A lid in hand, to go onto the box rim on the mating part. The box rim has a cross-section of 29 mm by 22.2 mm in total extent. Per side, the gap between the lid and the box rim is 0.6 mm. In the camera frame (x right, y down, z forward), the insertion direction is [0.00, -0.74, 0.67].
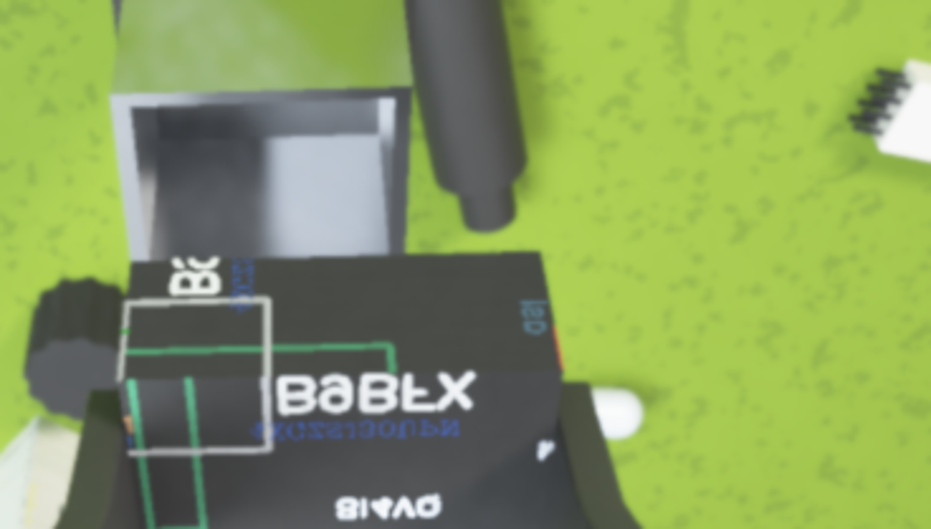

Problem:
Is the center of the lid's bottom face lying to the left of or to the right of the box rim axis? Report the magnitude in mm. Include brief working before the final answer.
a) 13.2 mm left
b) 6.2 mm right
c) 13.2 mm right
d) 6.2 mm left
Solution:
Leading end at [335, 373], box rim at [265, 186]
Gap along the axis ≈ 29.7 mm
Pushed straight on, it lands at [326, 172]
Its miss has a component of 61.7 px right
Scale that way ≈ 9.92 px/mm
Offset = 61.7 / 9.92 = 6.2 mm
Final answer: b
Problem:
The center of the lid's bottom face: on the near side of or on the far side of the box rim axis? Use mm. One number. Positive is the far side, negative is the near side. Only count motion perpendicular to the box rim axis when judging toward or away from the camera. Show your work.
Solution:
Leading end at [335, 373], box rim at [265, 186]
Gap along the axis ≈ 29.7 mm
Pushed straight on, it lands at [326, 172]
Its miss has a component of 13.0 px to the near side
Scale that way ≈ 8.27 px/mm
Offset = 13.0 / 8.27 = 1.6 mm
Final answer: -1.6
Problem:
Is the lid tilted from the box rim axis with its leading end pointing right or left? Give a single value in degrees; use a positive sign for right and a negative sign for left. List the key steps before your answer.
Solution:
Leading end at [335, 373]
10 mm back along its center line: [338, 455]
If it were straight, that would be at [338, 455]
The difference has a component of 0.0 px left
At about 12.11 px/mm, that's 0.0 / 12.11 = 0.0 mm
Its rear end leans asin(0.0 / 10) = 0° that way
Final answer: 0
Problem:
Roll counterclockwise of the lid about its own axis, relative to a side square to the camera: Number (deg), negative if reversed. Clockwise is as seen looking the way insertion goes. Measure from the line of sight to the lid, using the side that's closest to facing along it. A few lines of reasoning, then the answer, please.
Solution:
Across its leading end, its midline runs from [145, 377] to [525, 368]
Square to the camera, that would run from [146, 381] to [526, 364]
So it's rolled about 2° clockwise
Final answer: -2
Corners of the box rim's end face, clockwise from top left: [110, 94], [412, 86], [405, 269], [133, 276]
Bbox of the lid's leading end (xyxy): [130, 247, 540, 480]
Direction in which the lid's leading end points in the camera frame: [0.00, -0.74, 0.67]
